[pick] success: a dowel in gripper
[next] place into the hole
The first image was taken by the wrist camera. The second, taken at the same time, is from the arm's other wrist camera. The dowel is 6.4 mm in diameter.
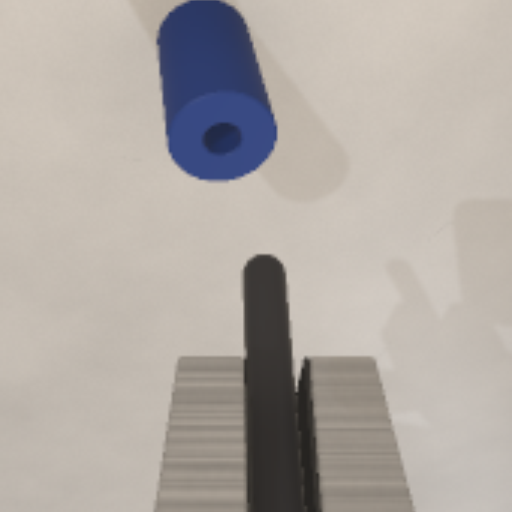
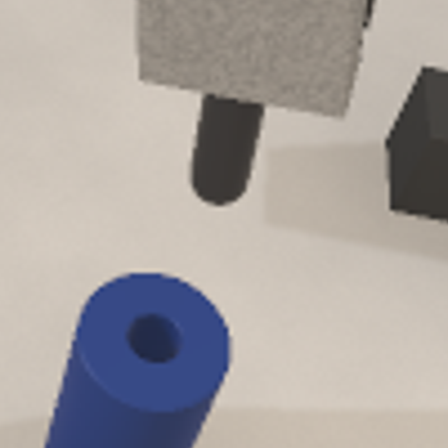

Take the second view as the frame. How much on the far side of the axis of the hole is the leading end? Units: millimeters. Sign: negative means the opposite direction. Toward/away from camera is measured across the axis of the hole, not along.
-2.4
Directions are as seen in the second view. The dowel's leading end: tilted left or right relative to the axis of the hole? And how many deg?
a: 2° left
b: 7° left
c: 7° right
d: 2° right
c
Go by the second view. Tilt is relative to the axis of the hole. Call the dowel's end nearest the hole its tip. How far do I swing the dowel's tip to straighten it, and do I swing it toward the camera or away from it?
6°, away from the camera
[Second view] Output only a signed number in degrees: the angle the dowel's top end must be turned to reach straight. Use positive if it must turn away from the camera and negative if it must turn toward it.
-6
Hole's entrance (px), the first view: [222, 139]
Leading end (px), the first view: [263, 258]
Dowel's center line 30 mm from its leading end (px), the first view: [274, 449]
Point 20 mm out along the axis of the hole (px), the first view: [236, 211]
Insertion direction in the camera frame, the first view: [-0.11, -0.66, 0.75]
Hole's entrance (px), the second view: [155, 337]
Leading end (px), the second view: [215, 197]
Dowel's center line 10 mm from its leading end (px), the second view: [229, 125]
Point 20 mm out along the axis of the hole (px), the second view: [188, 244]
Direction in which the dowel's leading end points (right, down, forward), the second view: [-0.13, 0.81, 0.57]
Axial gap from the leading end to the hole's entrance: 32.2 mm
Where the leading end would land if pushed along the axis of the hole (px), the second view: [156, 355]
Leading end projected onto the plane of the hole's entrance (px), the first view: [235, 134]
